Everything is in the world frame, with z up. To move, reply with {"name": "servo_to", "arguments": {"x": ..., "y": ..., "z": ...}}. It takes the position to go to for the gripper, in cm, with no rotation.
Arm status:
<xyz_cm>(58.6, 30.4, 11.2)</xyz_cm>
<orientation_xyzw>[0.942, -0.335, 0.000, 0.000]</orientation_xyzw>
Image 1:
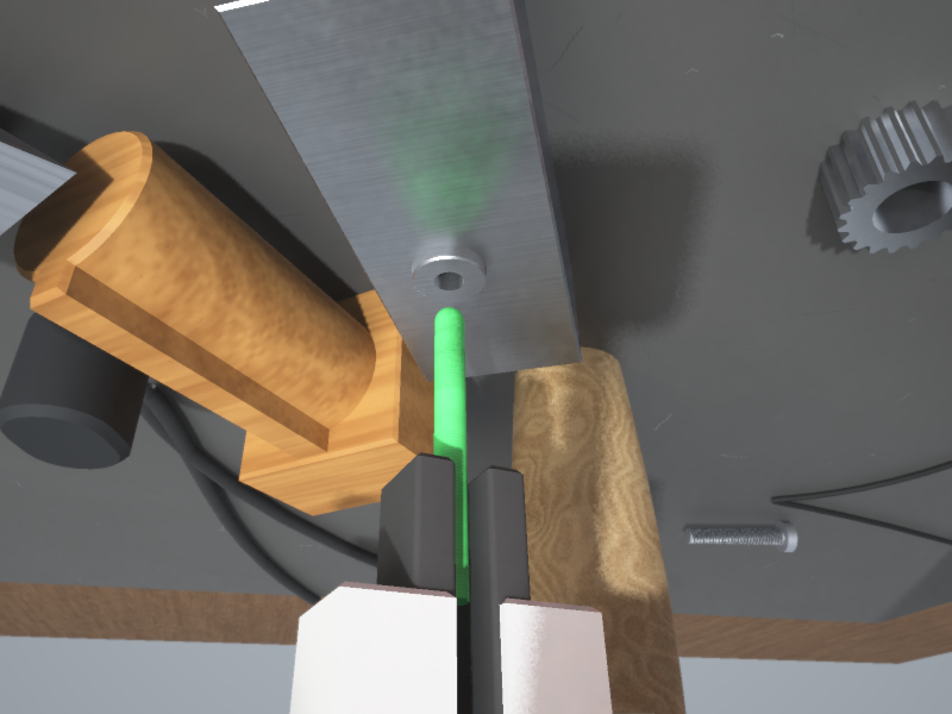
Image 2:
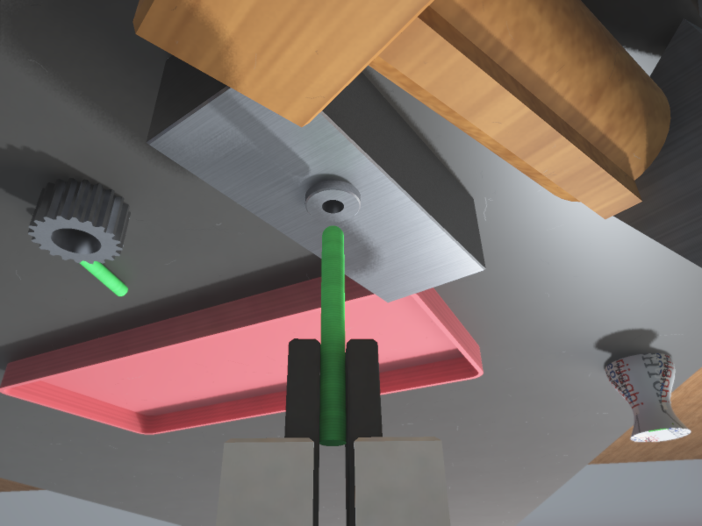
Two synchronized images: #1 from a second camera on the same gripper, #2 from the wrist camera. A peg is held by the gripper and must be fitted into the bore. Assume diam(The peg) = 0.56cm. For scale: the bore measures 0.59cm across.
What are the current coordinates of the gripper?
(58.6, 30.4, 11.2)

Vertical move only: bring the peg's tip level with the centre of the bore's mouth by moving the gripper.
{"name": "servo_to", "arguments": {"x": 58.6, "y": 30.4, "z": 10.5}}

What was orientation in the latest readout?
[0.942, -0.335, 0.000, 0.000]
